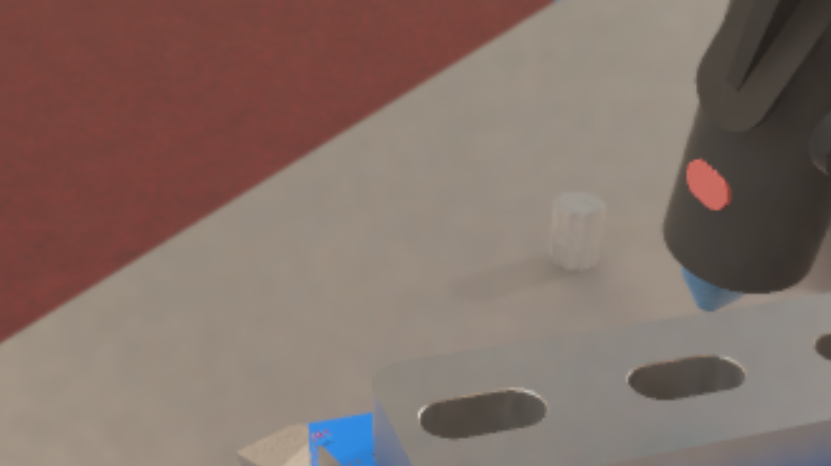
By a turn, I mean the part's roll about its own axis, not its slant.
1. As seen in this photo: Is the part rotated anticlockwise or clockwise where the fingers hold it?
clockwise
